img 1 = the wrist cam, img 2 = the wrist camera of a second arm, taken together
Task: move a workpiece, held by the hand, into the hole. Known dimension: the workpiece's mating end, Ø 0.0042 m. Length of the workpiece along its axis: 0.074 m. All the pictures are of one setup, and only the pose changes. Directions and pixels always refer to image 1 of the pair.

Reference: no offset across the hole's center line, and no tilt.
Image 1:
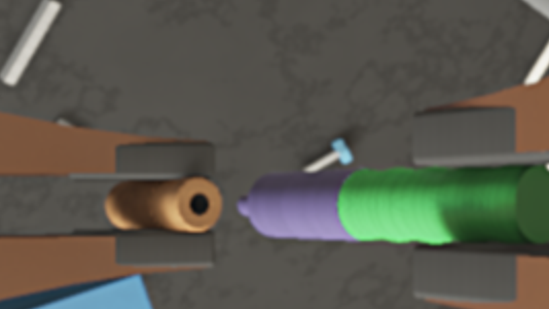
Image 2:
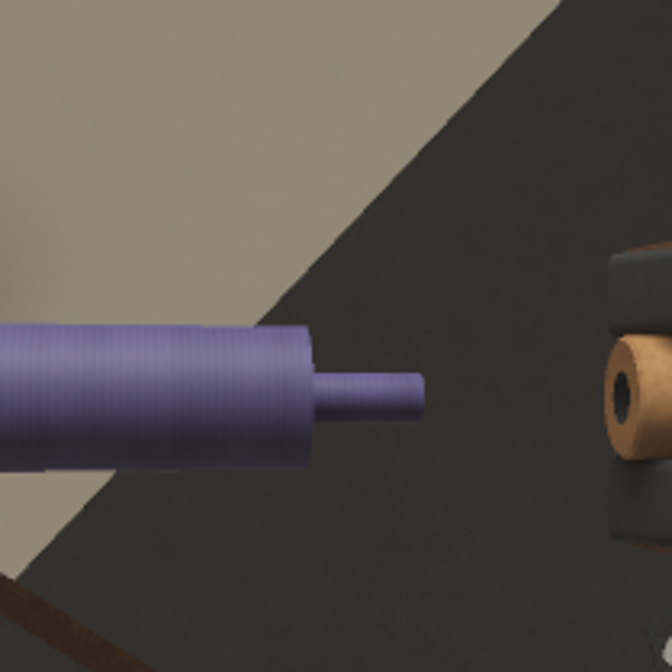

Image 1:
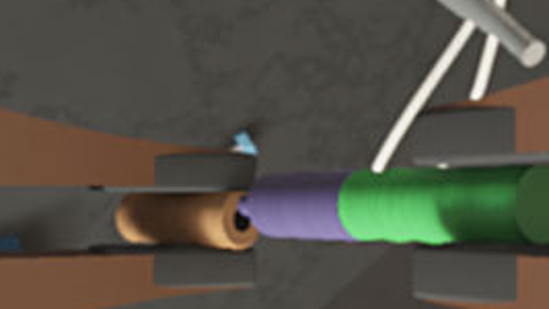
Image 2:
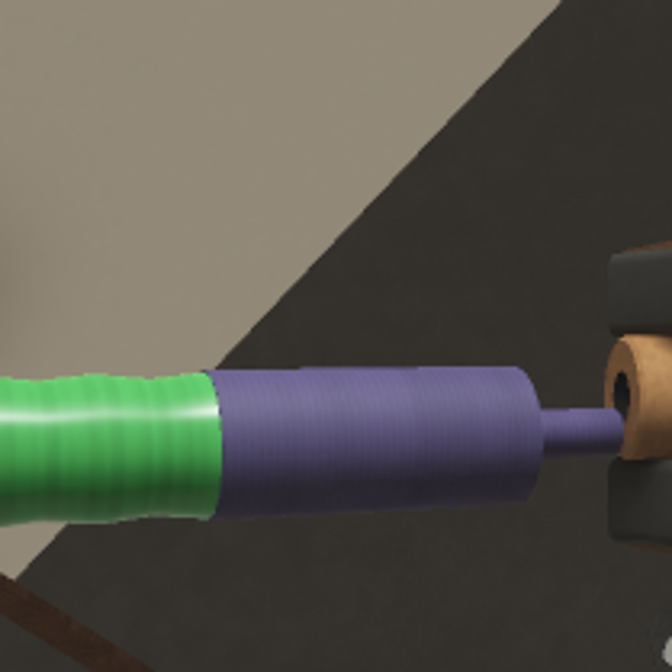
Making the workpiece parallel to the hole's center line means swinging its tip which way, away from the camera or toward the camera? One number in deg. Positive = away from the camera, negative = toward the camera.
-10.2
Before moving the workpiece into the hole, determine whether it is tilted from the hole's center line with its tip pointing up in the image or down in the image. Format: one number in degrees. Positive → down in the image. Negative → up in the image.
0.8
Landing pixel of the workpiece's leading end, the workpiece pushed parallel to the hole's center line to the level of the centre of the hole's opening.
(245, 204)

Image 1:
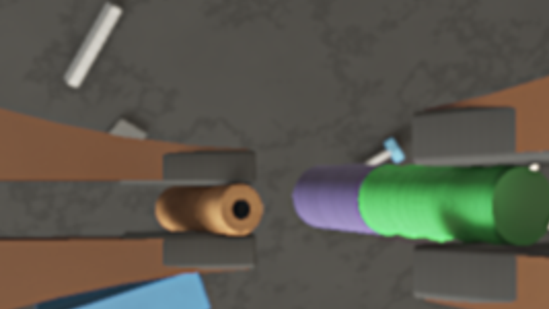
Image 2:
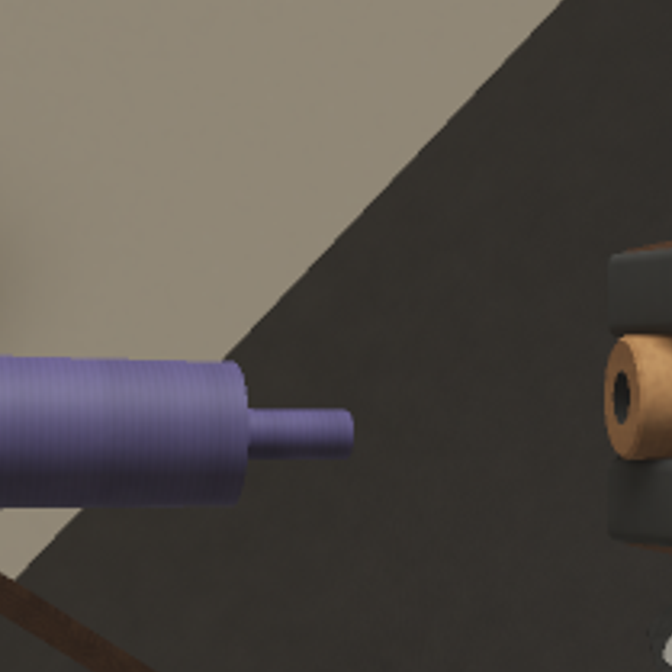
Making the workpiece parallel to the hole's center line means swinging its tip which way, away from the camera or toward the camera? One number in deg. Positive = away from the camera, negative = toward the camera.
-8.4
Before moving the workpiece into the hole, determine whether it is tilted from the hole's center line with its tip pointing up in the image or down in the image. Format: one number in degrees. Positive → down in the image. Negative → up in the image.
-1.3
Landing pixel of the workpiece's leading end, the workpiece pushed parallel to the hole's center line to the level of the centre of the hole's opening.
(243, 194)

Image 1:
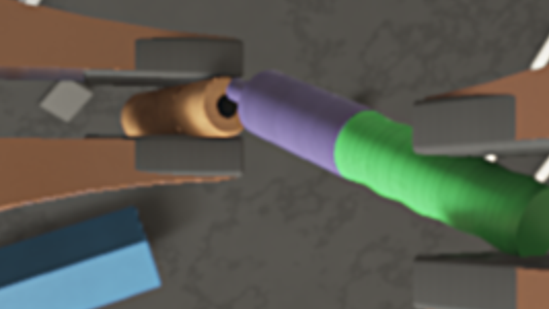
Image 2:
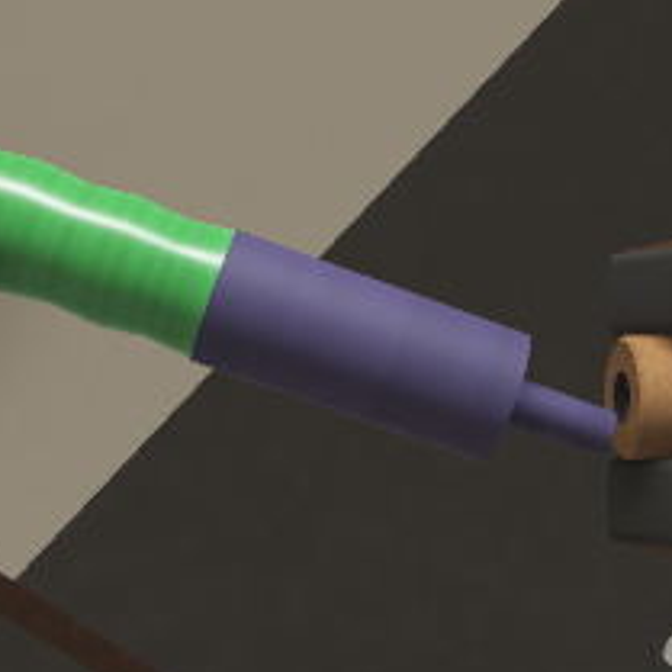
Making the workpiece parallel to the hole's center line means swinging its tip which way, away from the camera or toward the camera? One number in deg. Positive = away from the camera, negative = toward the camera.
0.7
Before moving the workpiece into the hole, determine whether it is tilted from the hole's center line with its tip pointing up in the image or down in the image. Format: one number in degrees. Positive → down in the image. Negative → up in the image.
-19.9
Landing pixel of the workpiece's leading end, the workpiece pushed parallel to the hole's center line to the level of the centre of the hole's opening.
(233, 88)

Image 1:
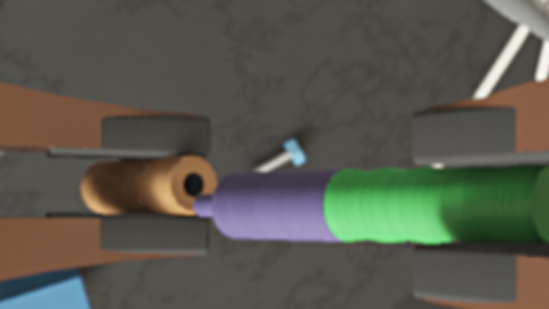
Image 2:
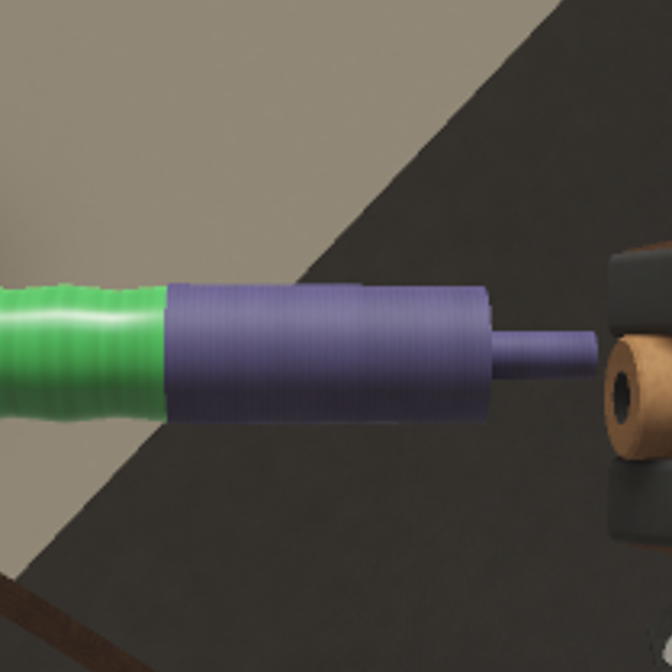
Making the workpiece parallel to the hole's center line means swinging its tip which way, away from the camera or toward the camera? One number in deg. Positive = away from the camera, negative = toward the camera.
5.6
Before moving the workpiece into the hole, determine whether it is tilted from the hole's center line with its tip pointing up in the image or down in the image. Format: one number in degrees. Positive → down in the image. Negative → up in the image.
-0.1
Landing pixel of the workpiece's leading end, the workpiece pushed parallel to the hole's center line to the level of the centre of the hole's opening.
(194, 204)

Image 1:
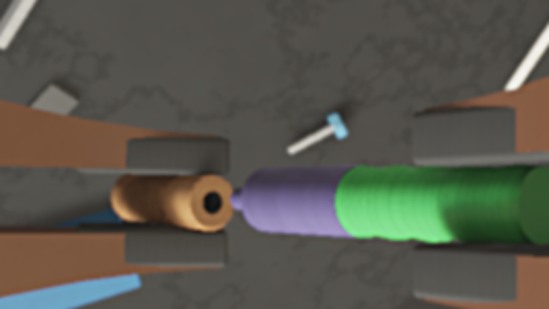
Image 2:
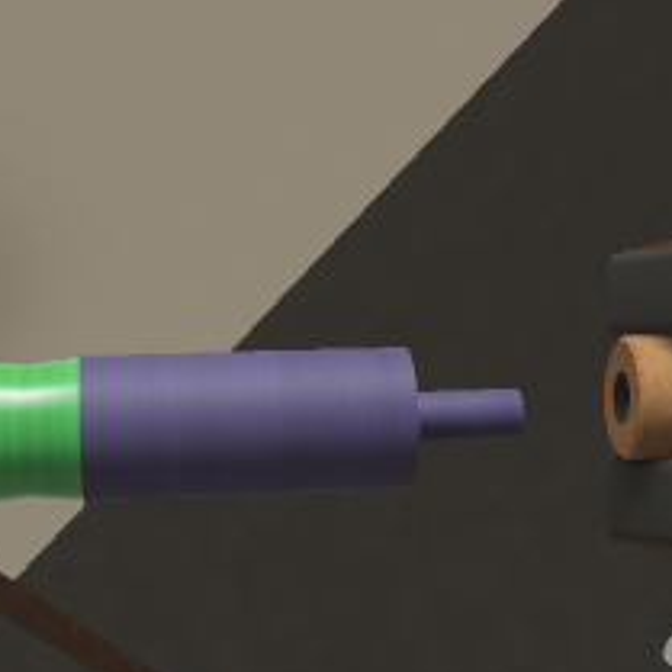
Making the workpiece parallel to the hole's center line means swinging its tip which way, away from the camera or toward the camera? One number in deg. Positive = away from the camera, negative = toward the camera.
0.4
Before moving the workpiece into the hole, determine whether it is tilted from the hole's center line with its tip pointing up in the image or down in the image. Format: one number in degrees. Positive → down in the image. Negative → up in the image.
1.9
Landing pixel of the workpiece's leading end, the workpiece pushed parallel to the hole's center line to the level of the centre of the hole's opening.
(212, 196)
